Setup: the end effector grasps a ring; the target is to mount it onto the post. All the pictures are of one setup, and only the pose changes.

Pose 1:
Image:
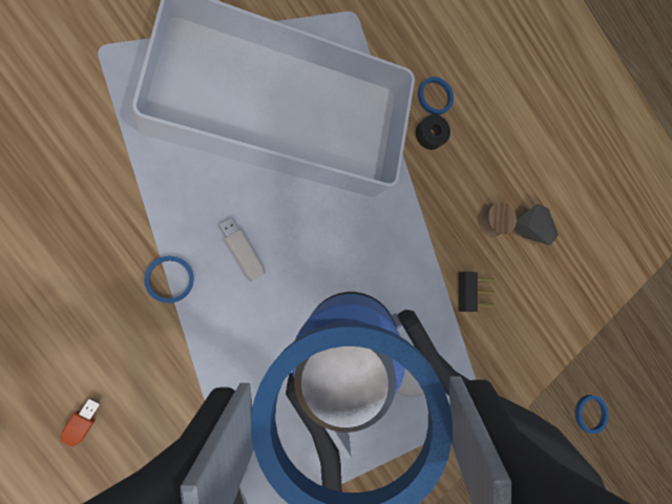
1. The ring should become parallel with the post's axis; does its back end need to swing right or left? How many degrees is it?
0 degrees

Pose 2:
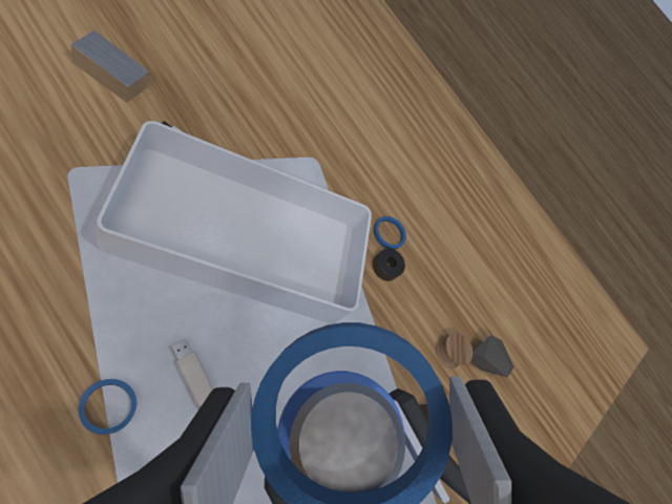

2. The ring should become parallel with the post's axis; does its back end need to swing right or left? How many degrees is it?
Right, 7 degrees

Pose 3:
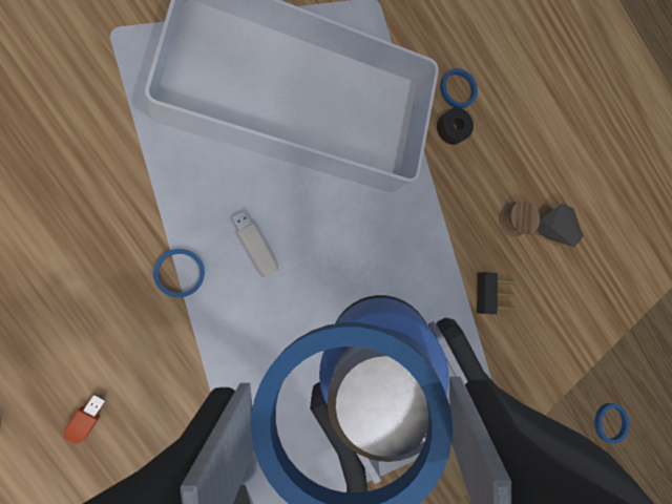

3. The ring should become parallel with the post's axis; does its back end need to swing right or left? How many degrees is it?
Left, 1 degree

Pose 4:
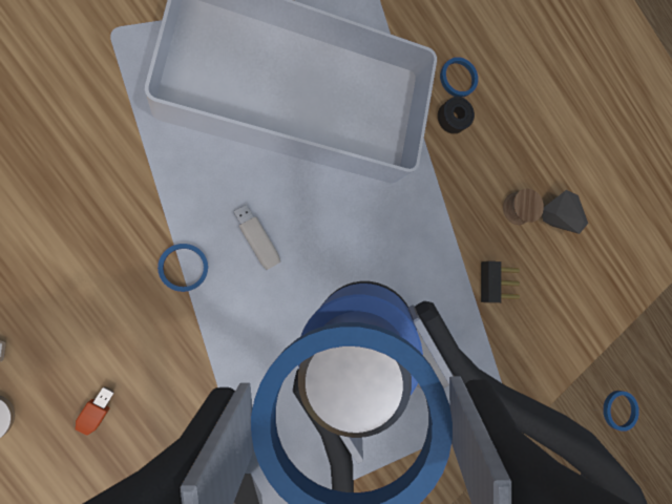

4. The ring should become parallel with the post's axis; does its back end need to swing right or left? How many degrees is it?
Left, 2 degrees

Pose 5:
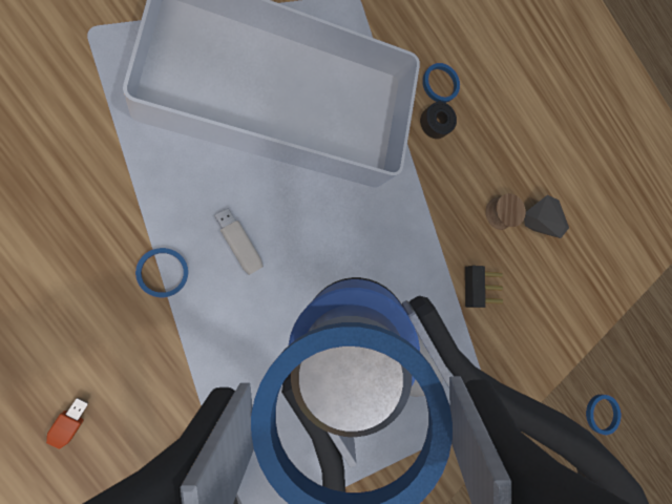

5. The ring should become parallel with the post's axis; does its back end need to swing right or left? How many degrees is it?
0 degrees
